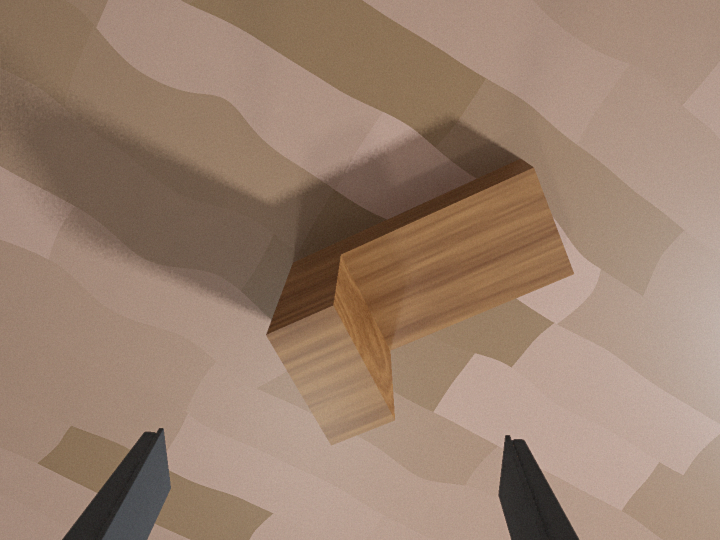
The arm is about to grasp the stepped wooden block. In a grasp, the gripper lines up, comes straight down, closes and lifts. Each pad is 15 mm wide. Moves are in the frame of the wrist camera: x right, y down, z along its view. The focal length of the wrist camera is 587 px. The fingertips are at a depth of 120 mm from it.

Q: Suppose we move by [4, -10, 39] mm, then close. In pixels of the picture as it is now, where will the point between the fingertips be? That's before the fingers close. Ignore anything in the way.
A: [355, 375]

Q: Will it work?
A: Yes.

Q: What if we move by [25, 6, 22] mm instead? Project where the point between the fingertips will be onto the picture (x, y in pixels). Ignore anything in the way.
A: [439, 458]

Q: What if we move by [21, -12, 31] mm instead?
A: [421, 377]

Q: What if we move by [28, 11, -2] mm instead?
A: [473, 517]

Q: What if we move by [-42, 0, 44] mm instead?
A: [192, 410]

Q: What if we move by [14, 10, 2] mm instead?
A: [403, 508]

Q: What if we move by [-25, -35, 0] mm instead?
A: [209, 287]

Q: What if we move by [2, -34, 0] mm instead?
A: [342, 295]
